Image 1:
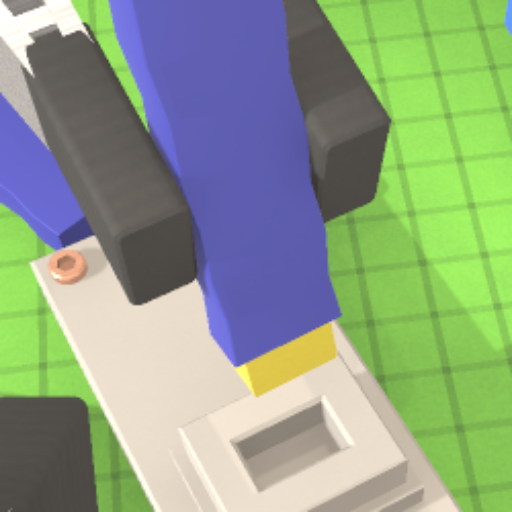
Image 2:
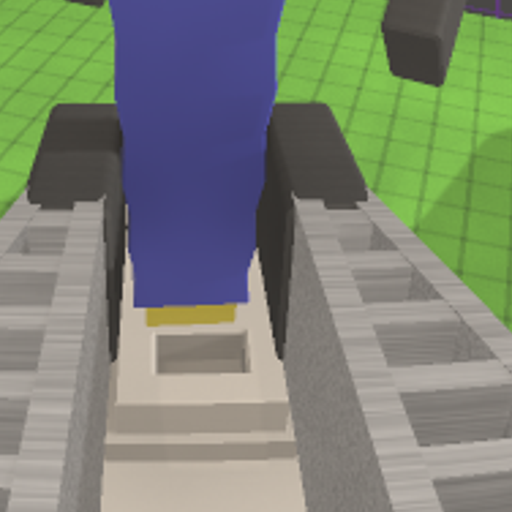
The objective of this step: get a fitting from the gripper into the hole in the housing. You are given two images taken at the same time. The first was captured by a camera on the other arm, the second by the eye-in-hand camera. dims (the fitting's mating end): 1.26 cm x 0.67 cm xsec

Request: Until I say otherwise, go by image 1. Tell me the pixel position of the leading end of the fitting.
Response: (285,363)

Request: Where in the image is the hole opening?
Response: (292,442)

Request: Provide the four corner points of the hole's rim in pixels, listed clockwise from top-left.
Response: (234,441), (321,399), (349,443), (261,487)

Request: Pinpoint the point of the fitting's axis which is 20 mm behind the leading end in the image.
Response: (256,248)

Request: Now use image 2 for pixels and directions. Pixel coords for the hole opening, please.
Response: (200,350)

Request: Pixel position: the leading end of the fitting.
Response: (189,305)

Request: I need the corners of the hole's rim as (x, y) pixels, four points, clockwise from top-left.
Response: (155,332), (243,330), (246,370), (155,371)

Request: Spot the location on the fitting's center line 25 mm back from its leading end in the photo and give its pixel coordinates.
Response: (191,207)

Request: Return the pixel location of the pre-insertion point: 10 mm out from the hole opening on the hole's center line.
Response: (201,308)

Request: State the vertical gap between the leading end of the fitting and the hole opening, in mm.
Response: 15 mm

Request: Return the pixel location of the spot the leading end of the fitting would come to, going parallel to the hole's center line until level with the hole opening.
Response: (188,369)

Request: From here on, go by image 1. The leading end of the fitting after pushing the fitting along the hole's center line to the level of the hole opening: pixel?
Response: (291,415)

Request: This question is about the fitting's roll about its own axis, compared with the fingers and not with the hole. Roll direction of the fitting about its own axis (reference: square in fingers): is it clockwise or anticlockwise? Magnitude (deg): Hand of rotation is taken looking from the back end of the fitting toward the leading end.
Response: anticlockwise, 2°

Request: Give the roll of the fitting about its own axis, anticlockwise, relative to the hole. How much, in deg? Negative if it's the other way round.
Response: +2

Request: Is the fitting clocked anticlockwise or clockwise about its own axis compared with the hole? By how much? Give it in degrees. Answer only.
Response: anticlockwise, 2°

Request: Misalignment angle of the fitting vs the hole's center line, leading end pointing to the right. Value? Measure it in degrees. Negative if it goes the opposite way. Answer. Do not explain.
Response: +5

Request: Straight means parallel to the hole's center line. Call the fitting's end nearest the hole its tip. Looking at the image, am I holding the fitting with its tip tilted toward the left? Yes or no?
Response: No

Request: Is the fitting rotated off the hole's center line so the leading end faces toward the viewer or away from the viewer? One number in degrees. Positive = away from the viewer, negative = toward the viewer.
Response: -15

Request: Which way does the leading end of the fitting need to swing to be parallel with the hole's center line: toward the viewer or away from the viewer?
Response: away

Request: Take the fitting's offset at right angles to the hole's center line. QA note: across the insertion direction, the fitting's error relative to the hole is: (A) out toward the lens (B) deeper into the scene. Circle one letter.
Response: B

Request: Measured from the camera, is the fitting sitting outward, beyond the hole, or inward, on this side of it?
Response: Outward
